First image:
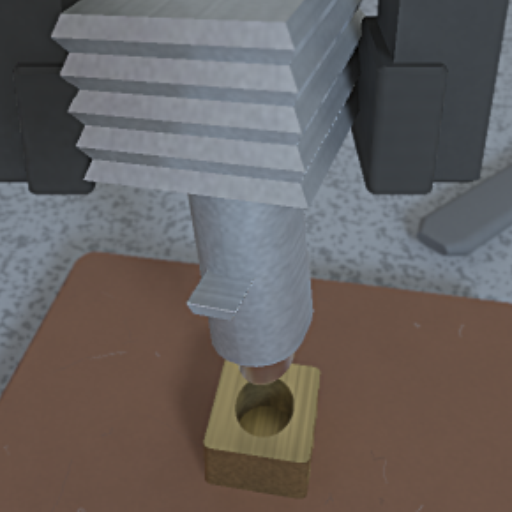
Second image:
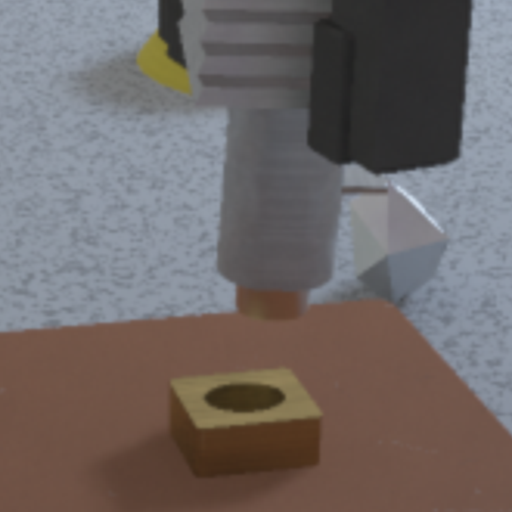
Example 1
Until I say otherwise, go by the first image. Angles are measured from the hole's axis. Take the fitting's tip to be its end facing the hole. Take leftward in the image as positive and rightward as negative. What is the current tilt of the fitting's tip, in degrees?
-7°

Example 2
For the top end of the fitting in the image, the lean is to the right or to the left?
left

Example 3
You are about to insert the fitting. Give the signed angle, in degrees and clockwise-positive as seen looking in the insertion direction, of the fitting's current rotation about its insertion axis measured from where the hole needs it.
+11°

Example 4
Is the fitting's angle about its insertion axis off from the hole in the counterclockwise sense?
No.

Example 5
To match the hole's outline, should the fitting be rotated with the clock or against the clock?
against

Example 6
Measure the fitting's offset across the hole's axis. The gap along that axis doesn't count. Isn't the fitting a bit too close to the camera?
Yes

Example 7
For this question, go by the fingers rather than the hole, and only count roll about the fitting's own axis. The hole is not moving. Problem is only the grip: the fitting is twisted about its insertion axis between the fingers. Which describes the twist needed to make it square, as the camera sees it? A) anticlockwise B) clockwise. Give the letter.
A
